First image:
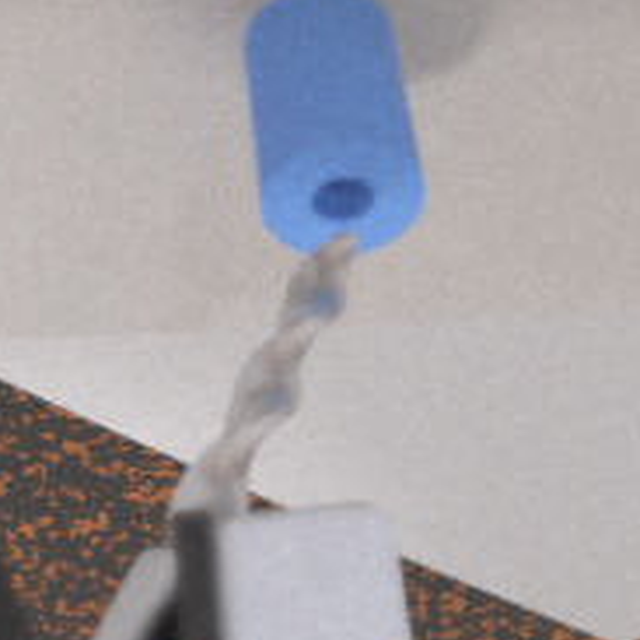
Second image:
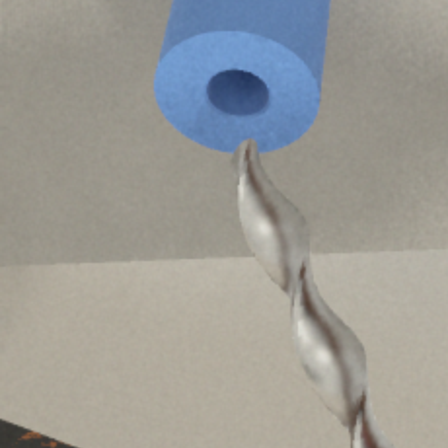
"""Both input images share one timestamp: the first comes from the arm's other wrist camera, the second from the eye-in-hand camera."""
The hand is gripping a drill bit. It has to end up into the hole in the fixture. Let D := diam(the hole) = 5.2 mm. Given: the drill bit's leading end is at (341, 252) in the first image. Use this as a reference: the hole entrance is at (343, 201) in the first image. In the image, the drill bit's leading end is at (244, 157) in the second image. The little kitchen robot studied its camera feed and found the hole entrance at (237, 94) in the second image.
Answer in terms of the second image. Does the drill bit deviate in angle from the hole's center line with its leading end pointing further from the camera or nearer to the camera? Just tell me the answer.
nearer
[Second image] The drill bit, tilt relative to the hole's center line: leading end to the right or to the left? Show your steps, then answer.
Leading end at (244, 157)
20 mm back along its center line: (331, 355)
If it were straight, that would be at (214, 342)
The difference has a component of 119.7 px to the right
At about 13.6 px/mm, that's 119.7 / 13.6 = 8.8 mm
Its tail end leans asin(8.8 / 20) = 26° that way, so its leading end points to the left
Answer: left
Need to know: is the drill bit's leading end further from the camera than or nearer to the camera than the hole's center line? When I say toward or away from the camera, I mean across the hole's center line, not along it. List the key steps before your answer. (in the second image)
The second image: leading end at (244, 157), hole at (237, 94)
The first image: leading end at (341, 252), hole at (343, 201)
Let g be the gap along the axis, d the offset away from the second image's camera, and s the offset to the right in the second image
s ≈ 1.3 mm
In the second image it looks 5.0 mm out along the axis: 0.66 g + 0.75 d - 0.01 s = 5.0
In the first image it looks 4.0 mm out along the axis: 0.74 g - 0.61 d - 0.29 s = 4.0
Solving: g = 6.6 mm, d = 0.9 mm
Answer: further
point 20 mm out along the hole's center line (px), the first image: (374, 395)
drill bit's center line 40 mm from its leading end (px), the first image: (164, 591)
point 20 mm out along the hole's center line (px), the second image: (208, 264)
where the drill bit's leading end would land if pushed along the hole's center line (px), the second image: (252, 105)
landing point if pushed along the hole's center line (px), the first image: (331, 192)
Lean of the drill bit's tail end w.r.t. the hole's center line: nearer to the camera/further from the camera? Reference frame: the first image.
nearer
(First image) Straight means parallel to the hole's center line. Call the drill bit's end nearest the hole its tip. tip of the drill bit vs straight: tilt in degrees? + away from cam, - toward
+19°
